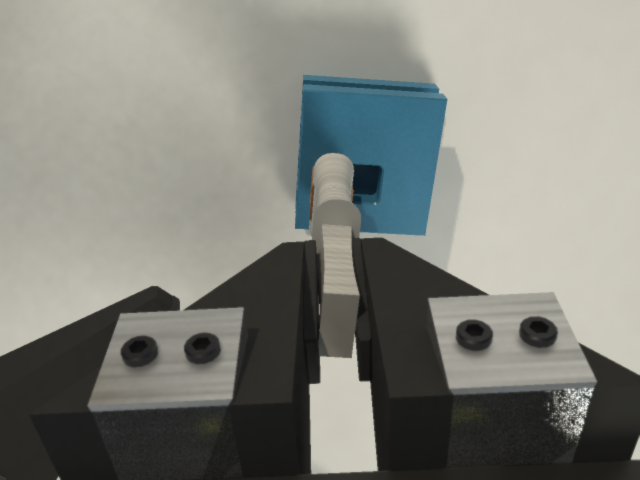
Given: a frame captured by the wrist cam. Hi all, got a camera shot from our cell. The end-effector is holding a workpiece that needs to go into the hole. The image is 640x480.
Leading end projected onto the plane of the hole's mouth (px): [329, 181]
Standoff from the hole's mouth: 1.1 mm
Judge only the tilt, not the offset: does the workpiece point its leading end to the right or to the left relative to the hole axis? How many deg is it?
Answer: 1 deg right
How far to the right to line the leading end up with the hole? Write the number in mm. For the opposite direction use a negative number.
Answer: 7.9
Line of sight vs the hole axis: 22 deg
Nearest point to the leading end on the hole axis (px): [360, 185]
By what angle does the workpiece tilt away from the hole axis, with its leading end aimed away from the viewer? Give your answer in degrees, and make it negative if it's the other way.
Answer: 0
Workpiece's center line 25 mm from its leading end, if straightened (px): [334, 224]
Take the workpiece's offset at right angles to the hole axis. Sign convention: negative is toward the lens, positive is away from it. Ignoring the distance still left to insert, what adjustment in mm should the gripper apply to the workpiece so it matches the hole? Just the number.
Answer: 2.1
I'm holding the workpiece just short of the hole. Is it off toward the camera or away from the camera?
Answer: It's off toward the camera.
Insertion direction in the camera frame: [-0.03, -0.45, 0.89]
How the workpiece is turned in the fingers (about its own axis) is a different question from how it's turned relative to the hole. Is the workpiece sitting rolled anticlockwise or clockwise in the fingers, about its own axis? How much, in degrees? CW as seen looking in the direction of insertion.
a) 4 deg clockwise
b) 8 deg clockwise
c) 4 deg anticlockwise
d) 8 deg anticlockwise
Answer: b
